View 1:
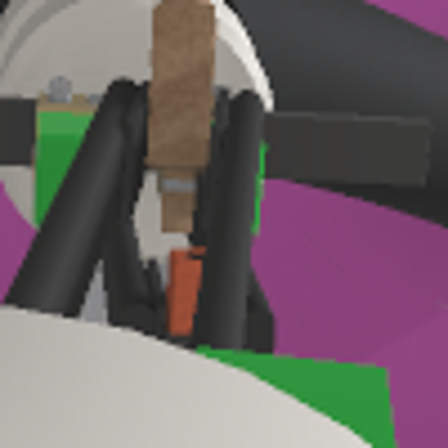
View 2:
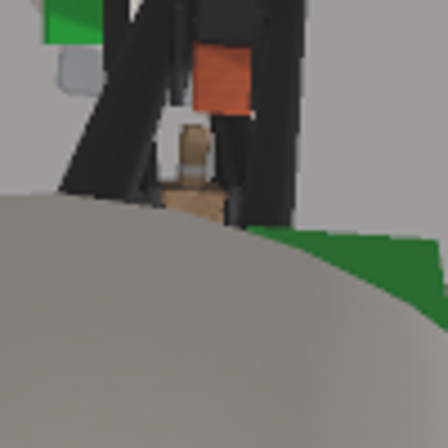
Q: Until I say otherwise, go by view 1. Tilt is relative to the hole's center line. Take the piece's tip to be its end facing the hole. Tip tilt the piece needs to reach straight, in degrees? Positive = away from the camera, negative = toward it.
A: +14°

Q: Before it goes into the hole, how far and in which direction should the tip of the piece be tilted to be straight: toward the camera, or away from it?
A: 14° away from the camera

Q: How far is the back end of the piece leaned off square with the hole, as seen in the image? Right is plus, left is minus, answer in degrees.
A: -2°

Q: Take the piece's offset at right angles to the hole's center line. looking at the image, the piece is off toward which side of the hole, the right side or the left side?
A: the left side

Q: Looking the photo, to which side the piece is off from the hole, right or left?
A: Left
